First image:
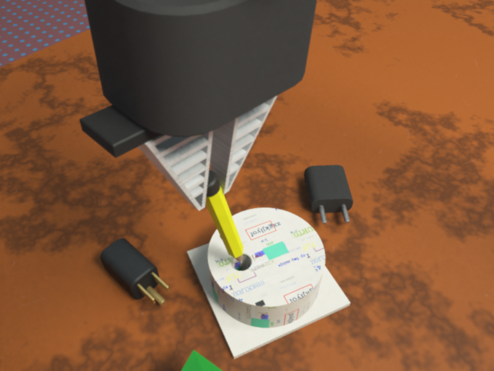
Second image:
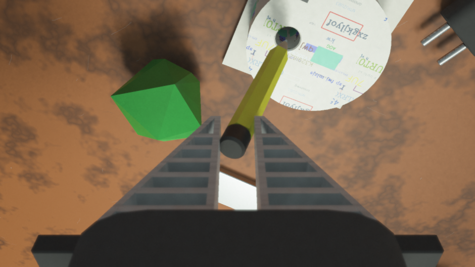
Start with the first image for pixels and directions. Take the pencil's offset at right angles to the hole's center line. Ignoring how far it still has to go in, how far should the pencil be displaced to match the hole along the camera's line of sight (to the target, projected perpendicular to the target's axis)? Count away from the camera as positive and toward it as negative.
+1.1 mm
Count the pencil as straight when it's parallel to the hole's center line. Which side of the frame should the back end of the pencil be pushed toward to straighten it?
Right
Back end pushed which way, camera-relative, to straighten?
Away from the camera.
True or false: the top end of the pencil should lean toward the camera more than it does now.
False
